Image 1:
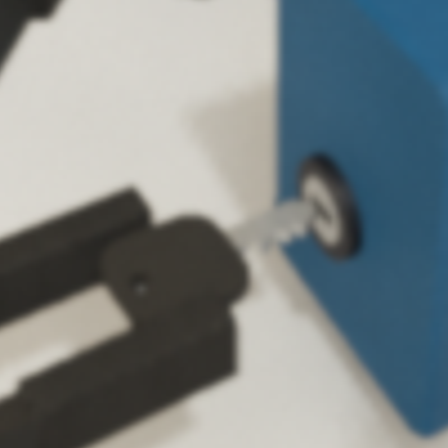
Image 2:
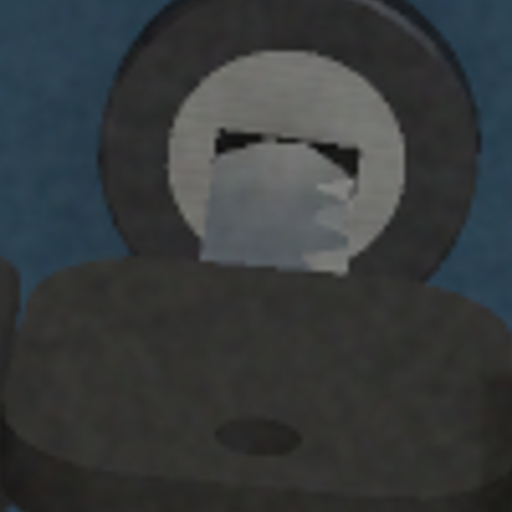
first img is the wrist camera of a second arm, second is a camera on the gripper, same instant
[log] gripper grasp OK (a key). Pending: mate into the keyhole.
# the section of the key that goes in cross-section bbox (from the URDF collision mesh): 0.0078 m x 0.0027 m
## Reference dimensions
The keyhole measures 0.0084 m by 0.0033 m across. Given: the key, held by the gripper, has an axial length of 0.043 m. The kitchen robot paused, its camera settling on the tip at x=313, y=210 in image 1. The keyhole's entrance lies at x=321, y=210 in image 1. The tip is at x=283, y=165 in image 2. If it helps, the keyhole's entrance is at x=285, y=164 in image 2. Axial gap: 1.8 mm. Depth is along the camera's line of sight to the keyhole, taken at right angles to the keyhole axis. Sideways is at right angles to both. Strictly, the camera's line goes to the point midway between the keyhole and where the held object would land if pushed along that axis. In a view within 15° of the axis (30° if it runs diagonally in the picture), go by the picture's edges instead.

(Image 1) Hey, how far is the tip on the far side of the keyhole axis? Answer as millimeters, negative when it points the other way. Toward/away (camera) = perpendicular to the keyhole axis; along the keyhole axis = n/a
-0.5

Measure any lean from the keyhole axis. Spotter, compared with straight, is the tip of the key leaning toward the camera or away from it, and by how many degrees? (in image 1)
Away from the camera, 2°

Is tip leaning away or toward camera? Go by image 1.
away

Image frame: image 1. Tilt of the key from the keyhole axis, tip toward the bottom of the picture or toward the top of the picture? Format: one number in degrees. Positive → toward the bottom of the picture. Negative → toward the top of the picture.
-2

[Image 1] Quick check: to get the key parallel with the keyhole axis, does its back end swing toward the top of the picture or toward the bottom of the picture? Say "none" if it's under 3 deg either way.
none
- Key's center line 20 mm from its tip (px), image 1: x=226, y=249
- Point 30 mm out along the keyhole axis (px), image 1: x=185, y=263
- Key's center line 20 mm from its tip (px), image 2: x=270, y=309
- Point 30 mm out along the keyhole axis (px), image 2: x=235, y=383
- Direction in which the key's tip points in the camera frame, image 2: [0.11, -0.48, 0.87]
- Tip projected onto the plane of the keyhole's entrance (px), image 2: x=286, y=153
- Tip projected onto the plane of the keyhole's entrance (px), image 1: x=321, y=207
